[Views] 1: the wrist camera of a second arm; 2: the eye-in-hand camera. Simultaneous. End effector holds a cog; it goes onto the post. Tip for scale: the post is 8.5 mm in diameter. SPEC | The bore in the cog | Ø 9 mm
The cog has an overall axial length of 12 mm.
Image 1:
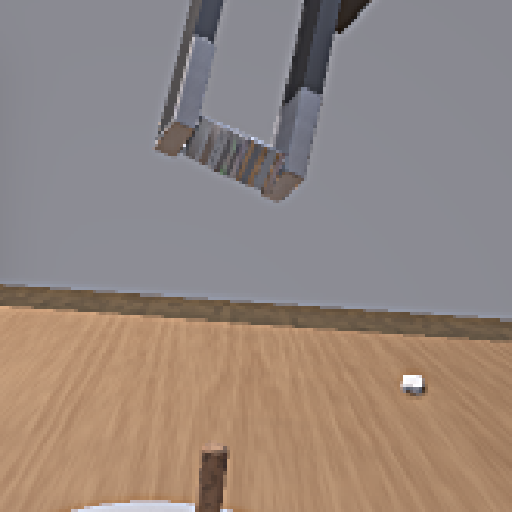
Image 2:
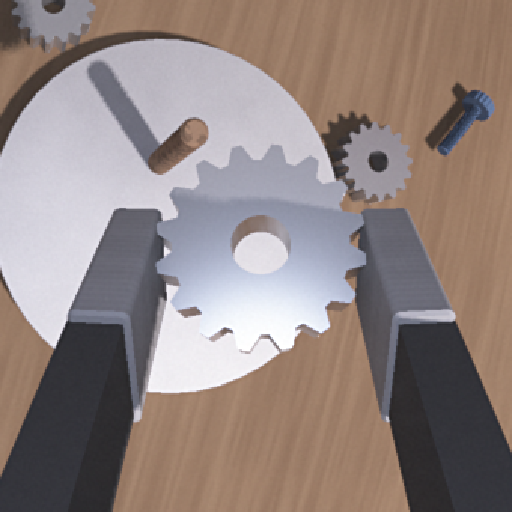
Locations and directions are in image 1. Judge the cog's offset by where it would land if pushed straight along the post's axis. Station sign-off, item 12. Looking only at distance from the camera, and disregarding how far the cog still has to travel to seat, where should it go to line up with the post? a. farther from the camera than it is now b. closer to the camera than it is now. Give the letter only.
b
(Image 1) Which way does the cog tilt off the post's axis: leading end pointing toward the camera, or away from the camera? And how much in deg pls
away, 3°
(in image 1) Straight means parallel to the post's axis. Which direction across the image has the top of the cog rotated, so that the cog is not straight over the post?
Right
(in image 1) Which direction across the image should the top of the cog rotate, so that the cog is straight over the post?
Left
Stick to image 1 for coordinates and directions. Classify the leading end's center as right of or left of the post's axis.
left
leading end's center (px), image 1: (226, 172)
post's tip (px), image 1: (214, 445)
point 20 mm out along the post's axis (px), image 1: (220, 384)
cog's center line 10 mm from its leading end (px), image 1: (239, 141)
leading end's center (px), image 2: (260, 258)
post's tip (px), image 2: (195, 131)
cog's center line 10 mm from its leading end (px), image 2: (260, 247)
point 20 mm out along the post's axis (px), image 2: (213, 115)
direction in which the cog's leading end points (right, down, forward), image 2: [0.00, 0.38, 0.93]
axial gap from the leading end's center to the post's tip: 79.3 mm
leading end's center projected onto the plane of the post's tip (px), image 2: (168, 267)
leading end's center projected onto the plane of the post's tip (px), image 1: (205, 407)
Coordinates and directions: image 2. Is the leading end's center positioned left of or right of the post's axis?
left
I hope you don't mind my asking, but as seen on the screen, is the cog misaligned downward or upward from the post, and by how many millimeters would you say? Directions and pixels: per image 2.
Downward, 38.3 mm
